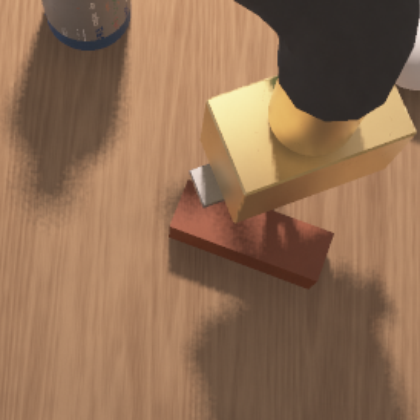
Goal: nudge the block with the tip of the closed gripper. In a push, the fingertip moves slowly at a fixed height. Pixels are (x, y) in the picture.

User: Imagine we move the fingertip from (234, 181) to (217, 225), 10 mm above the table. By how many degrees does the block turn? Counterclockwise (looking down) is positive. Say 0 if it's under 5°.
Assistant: 21
